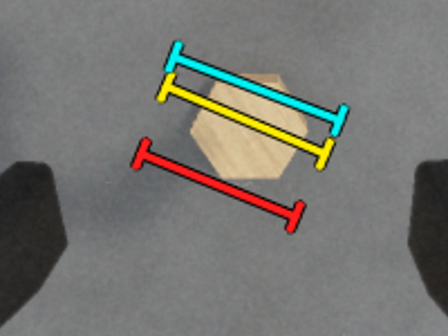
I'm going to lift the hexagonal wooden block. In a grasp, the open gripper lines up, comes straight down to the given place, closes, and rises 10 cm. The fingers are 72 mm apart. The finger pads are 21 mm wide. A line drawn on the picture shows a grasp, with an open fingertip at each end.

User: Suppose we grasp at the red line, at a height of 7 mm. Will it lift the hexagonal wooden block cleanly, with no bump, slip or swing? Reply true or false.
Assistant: false
